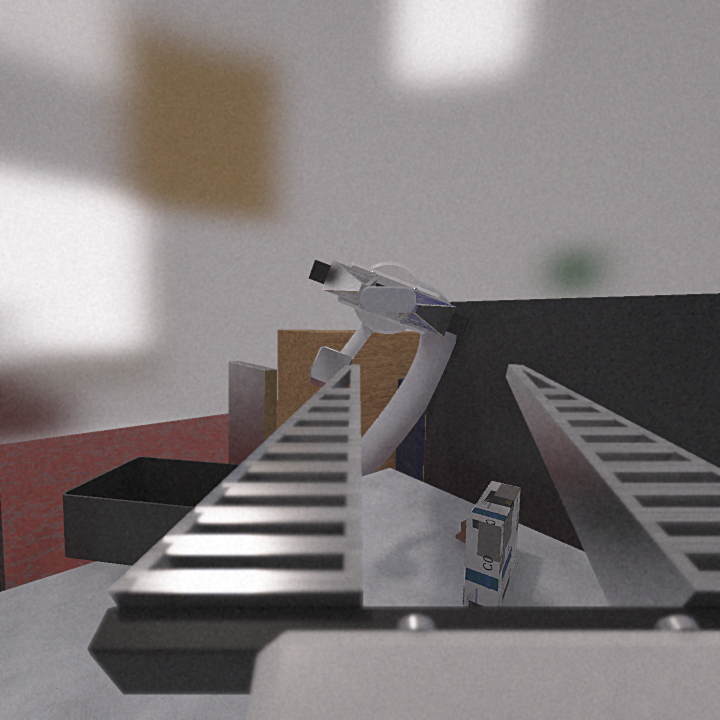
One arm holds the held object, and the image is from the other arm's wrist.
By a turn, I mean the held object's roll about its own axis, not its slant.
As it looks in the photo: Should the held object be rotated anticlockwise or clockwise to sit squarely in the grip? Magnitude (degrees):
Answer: Clockwise, 20°
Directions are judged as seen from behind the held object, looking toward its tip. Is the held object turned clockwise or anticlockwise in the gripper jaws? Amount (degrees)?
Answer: Clockwise, 20°
